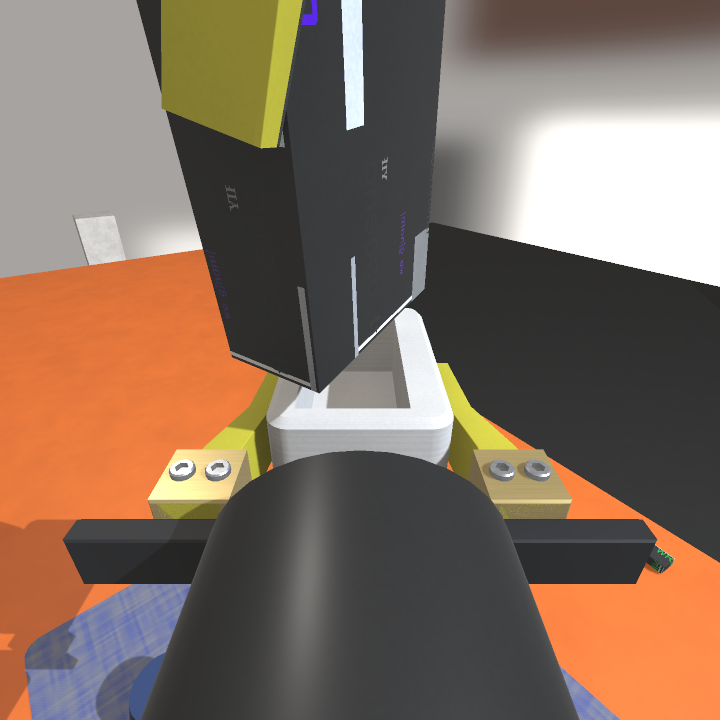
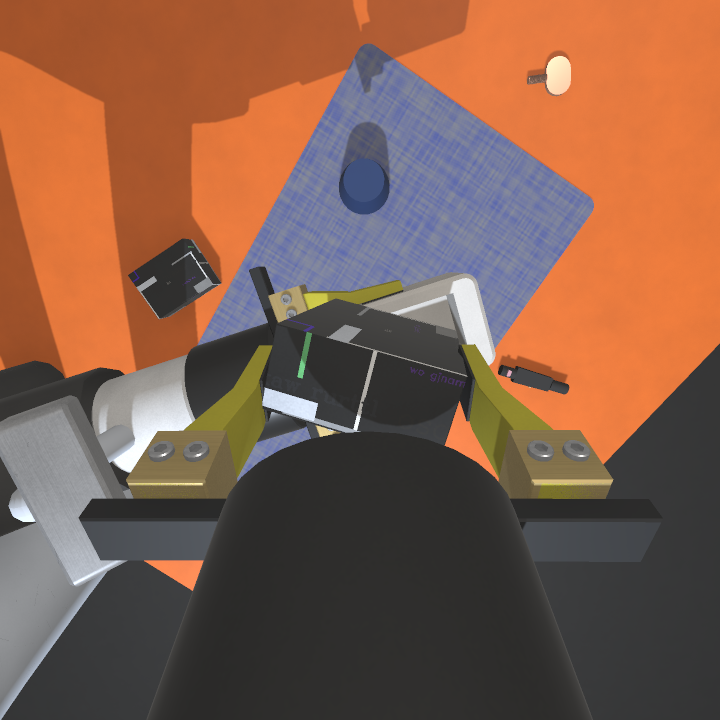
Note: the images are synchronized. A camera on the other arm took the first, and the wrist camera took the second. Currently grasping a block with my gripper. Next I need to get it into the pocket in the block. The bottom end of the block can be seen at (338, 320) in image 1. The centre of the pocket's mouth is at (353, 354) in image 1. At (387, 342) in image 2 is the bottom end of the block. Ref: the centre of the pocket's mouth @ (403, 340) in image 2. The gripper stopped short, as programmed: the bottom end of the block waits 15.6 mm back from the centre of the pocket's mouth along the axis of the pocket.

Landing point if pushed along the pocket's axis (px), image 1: (339, 366)
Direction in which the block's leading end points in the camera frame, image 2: [0.18, -0.24, 0.96]
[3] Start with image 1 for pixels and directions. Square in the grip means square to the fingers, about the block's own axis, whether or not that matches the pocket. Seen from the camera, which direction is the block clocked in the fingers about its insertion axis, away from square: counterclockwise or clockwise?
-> clockwise
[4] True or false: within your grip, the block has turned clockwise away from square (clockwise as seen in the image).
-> True
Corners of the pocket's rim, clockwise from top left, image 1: (315, 318), (394, 318), (410, 408), (294, 408)
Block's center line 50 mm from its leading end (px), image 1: (325, 127)
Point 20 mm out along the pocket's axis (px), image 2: (407, 347)
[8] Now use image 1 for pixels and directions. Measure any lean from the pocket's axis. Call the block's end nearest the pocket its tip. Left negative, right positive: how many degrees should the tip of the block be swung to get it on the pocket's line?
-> -2°
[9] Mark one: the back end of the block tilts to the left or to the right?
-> left
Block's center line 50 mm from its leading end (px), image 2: (371, 370)
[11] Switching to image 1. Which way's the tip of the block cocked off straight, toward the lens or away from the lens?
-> Away
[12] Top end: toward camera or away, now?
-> toward
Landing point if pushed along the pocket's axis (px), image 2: (386, 337)
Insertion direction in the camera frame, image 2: [0.02, -0.22, 0.98]
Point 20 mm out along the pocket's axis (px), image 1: (353, 296)
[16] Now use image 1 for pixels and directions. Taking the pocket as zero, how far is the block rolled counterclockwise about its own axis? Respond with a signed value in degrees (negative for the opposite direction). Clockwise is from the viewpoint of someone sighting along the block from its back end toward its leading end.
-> -32
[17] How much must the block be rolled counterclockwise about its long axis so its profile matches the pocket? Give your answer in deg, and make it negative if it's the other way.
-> 32
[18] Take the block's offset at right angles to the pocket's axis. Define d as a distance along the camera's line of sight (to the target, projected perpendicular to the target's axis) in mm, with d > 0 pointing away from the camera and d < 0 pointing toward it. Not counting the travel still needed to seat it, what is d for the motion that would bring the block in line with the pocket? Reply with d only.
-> 7.8
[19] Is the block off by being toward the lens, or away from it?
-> Toward the lens, 7.8 mm.
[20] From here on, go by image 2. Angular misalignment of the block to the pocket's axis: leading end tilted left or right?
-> Right
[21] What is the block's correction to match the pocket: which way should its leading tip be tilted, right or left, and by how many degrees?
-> Left, 9 degrees
